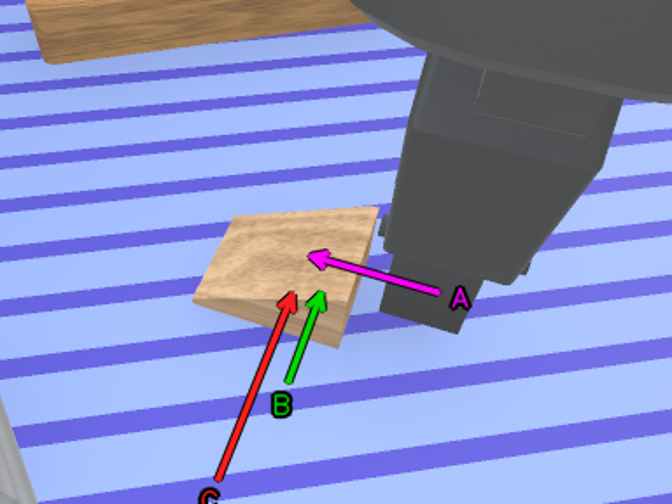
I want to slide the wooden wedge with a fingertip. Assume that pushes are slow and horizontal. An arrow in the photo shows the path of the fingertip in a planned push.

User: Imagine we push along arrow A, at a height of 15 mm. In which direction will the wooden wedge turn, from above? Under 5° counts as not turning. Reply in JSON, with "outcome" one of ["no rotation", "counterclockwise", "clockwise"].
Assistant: {"outcome": "no rotation"}
